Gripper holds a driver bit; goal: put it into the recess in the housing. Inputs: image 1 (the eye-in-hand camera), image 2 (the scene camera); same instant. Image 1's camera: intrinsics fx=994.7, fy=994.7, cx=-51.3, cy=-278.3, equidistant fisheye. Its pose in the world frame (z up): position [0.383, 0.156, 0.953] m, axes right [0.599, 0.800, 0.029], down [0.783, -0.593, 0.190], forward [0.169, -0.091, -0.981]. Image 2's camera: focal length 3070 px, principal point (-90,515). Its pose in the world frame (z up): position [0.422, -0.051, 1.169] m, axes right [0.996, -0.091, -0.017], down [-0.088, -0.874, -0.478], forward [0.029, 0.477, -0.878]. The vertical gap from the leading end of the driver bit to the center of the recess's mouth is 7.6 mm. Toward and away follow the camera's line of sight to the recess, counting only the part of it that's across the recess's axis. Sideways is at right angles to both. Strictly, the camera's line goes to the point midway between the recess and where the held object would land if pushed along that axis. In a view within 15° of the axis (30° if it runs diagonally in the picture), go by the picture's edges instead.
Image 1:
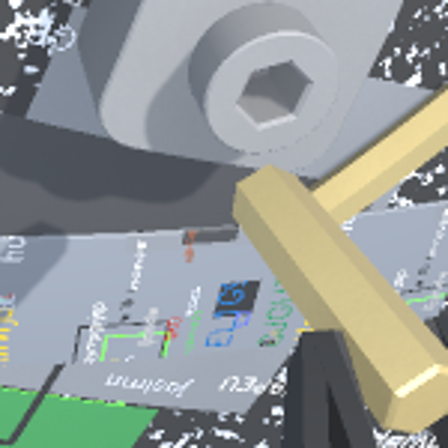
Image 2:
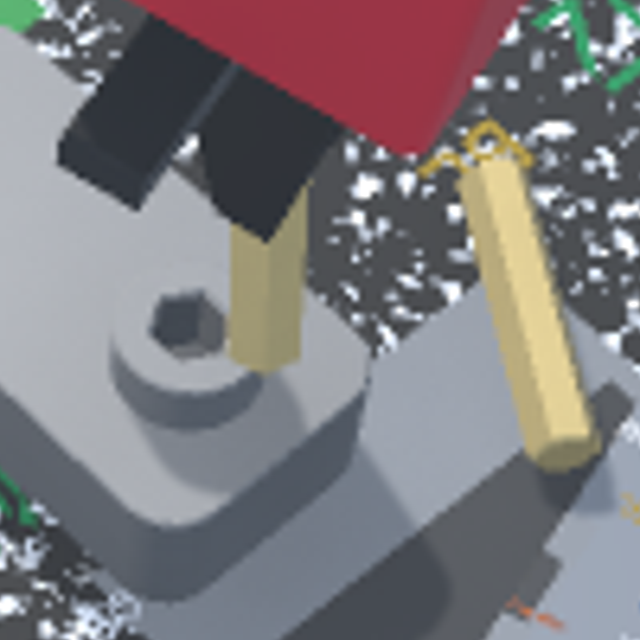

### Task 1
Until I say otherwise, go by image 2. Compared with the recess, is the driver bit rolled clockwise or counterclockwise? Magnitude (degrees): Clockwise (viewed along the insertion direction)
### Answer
15.6° counterclockwise
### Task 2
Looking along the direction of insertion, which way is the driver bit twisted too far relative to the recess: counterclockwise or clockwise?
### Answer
counterclockwise
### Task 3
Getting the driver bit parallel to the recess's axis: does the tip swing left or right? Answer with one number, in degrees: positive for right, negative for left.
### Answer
-4.3
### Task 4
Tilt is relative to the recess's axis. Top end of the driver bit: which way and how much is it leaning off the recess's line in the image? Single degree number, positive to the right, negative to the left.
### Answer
-4.3°
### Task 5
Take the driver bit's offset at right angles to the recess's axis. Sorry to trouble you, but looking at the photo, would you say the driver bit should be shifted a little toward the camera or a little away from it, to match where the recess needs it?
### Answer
away
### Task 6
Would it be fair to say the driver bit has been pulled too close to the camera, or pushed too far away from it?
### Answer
pulled
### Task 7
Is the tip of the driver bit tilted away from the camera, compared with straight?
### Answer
No
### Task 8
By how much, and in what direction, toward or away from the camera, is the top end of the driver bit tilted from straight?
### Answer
6.6° away from the camera
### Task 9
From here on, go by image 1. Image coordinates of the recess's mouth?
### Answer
(274,96)
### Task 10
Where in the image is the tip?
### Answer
(262,193)
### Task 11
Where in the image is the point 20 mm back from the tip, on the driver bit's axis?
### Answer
(325,273)
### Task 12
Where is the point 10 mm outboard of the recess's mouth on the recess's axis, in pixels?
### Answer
(298,135)
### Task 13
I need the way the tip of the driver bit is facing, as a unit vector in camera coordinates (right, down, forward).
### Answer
[-0.11, -0.08, 0.99]
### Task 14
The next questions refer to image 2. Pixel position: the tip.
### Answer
(264,346)
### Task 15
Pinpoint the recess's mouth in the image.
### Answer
(191,325)
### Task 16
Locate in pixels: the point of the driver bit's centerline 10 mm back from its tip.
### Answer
(265,293)
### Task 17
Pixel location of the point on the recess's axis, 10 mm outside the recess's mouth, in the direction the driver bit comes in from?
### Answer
(197,281)
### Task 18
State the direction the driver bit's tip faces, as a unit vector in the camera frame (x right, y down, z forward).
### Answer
[0.07, 0.58, 0.81]
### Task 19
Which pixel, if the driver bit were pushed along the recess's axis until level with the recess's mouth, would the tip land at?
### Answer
(258,378)
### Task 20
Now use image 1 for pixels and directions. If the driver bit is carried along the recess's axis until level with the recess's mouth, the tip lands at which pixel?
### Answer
(246,161)
